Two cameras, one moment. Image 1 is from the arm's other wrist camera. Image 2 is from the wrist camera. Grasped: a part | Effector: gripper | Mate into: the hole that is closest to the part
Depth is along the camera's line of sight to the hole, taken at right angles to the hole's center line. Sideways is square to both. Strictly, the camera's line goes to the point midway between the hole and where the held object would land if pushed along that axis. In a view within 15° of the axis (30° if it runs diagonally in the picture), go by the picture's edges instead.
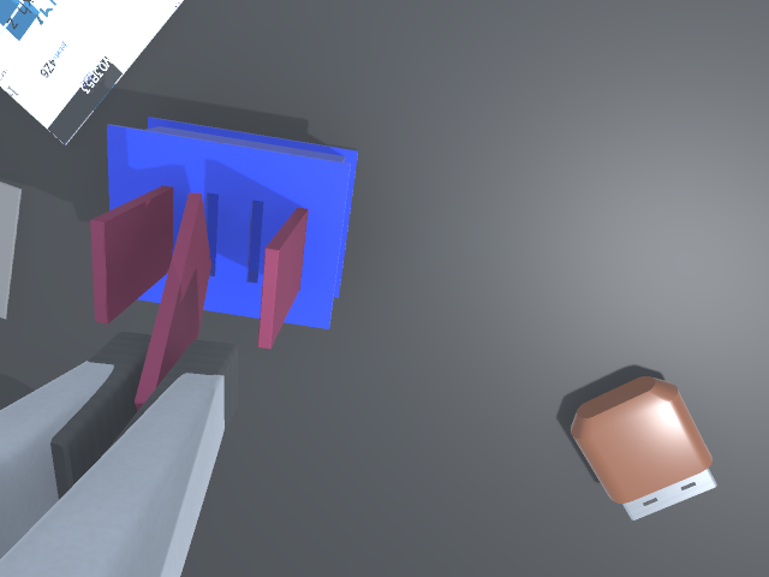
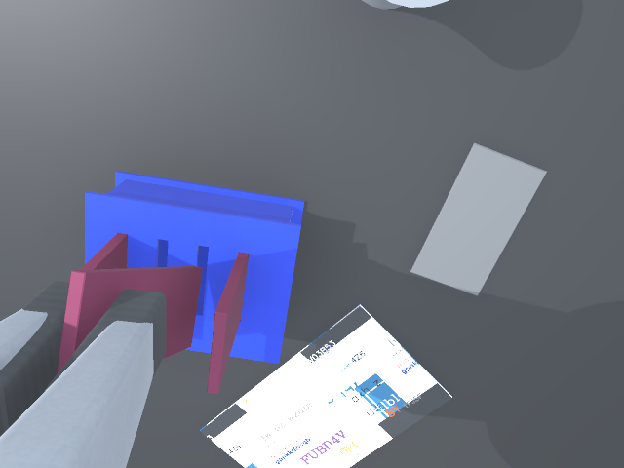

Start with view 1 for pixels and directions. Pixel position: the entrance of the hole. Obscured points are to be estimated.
(210, 235)

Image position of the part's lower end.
(201, 230)

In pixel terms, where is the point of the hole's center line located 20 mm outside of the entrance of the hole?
(183, 259)

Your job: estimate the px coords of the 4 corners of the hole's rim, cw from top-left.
(206, 192), (218, 194), (215, 276), (203, 275)

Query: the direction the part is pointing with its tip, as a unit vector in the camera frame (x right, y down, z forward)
[-0.10, -0.71, 0.70]

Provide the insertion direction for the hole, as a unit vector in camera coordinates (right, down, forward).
[0.04, -0.37, 0.93]

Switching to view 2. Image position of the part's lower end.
(192, 306)

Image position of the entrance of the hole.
(200, 281)

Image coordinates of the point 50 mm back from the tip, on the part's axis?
(98, 328)

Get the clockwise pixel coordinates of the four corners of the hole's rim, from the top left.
(198, 245), (208, 246), (202, 315), (192, 314)

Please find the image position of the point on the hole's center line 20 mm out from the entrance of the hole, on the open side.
(183, 314)

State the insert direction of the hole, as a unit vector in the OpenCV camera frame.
[0.04, -0.37, 0.93]

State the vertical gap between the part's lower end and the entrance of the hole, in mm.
8 mm

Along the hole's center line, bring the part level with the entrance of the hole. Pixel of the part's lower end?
(199, 293)

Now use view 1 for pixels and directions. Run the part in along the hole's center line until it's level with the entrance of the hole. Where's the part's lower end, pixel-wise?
(211, 221)

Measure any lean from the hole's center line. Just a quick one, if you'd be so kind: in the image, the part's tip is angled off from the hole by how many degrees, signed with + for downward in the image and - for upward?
-23°

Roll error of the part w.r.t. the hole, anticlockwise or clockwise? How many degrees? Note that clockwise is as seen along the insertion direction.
anticlockwise, 3°

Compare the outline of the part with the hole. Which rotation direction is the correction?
Clockwise

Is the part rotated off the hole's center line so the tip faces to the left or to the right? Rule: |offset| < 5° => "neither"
left

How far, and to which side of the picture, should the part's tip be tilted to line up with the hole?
7° to the right

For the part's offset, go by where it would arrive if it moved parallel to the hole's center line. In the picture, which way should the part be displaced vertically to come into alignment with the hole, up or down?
Down

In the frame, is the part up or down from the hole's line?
It's up from the line in the frame.
